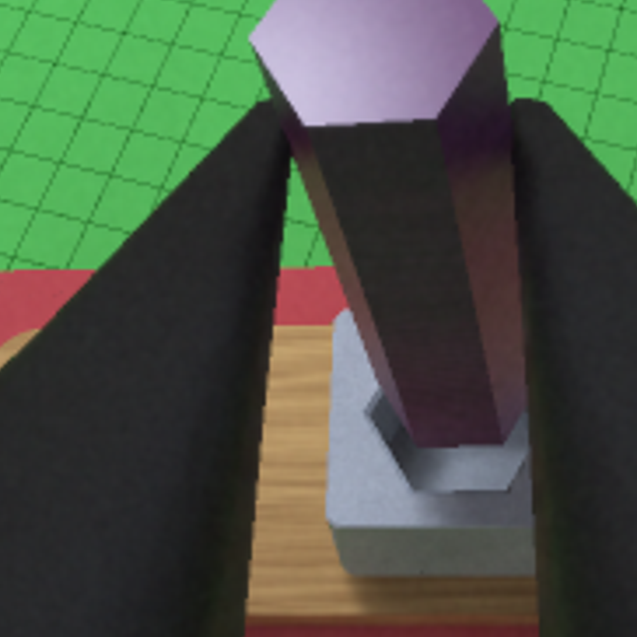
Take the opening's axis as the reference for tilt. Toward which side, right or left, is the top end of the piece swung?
left

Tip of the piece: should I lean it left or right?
Left.

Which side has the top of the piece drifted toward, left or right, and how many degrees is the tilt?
Left, 4°
